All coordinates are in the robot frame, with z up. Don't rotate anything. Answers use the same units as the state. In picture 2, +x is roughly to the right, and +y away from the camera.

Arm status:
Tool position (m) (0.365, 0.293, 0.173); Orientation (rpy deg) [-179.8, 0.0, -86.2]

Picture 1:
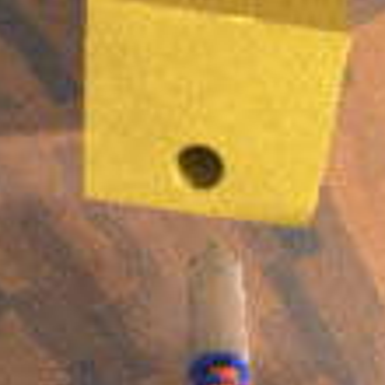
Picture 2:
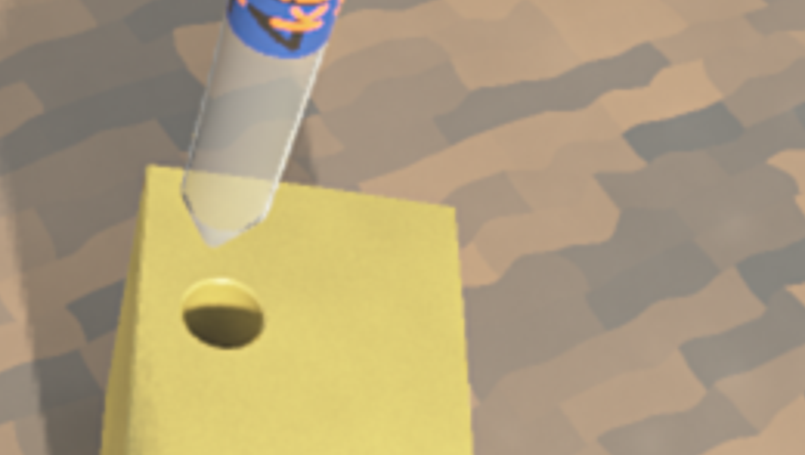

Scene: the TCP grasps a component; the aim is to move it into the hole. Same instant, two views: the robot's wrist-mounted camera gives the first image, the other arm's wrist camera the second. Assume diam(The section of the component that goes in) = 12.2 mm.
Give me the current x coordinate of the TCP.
0.365
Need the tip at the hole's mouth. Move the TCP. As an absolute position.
(0.371, 0.299, 0.147)
